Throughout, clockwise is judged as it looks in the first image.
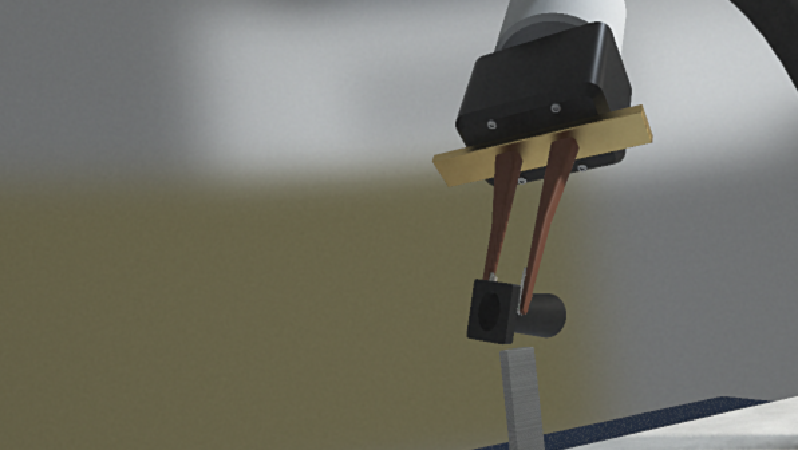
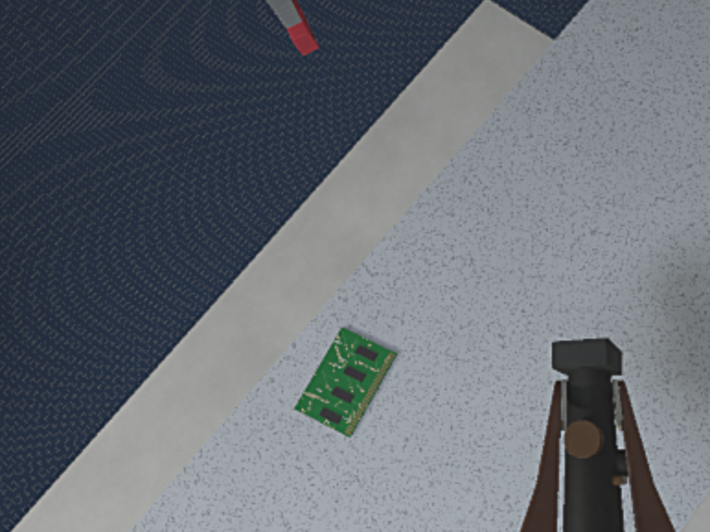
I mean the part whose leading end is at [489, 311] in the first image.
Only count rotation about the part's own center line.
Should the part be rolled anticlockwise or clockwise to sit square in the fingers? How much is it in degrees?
anticlockwise, 14.6°
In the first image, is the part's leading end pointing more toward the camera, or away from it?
toward
